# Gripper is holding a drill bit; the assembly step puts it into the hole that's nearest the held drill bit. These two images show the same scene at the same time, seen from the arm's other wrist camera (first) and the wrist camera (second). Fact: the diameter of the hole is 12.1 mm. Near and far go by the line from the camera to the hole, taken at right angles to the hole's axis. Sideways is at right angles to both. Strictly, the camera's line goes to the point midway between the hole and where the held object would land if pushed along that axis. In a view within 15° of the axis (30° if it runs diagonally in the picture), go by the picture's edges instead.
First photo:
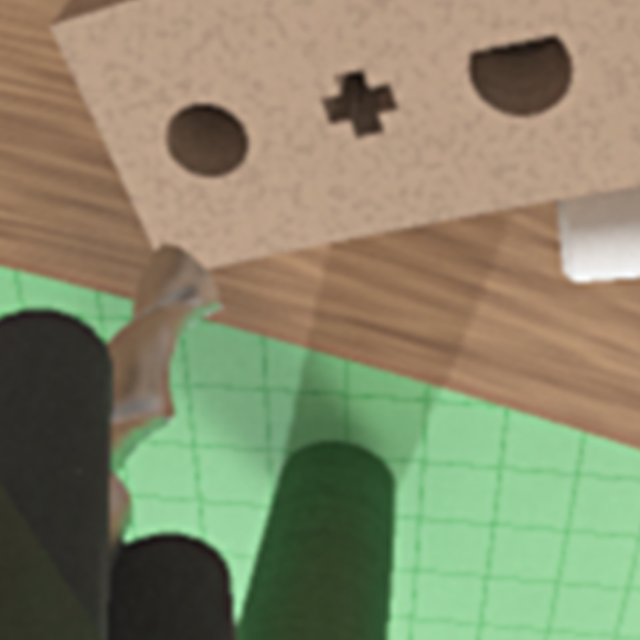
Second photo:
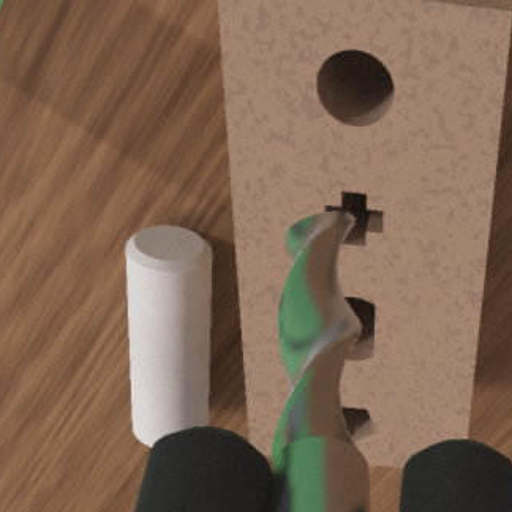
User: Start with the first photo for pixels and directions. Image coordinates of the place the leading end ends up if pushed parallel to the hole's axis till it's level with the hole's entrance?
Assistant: (236, 135)
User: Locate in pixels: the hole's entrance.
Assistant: (206, 140)
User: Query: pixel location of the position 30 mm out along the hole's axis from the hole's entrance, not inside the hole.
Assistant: (164, 251)
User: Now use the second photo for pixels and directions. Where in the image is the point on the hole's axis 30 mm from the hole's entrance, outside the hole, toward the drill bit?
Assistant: (329, 175)
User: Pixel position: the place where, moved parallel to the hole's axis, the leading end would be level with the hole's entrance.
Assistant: (353, 116)
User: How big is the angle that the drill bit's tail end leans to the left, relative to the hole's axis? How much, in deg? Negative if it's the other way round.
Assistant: -8
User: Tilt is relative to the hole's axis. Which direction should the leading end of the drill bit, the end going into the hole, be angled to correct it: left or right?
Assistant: right
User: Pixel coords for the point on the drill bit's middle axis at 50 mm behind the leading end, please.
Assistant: (319, 496)
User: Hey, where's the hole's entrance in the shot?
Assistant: (355, 89)
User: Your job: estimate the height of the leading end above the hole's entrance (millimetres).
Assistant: 36 mm
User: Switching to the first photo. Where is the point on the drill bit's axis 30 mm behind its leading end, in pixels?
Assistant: (125, 404)
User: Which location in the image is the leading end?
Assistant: (188, 275)
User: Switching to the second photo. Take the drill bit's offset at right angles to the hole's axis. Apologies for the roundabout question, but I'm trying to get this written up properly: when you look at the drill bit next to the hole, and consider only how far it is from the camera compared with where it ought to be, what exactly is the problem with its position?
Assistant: It's too far from the camera
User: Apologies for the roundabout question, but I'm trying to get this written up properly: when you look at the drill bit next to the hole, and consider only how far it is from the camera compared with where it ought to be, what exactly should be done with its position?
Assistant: Move it closer to the camera
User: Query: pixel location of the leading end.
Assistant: (320, 228)
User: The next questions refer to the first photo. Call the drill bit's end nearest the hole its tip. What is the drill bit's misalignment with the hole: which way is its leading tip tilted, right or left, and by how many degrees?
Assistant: Right, 3 degrees
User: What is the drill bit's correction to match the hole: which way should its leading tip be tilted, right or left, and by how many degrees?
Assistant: Left, 3 degrees
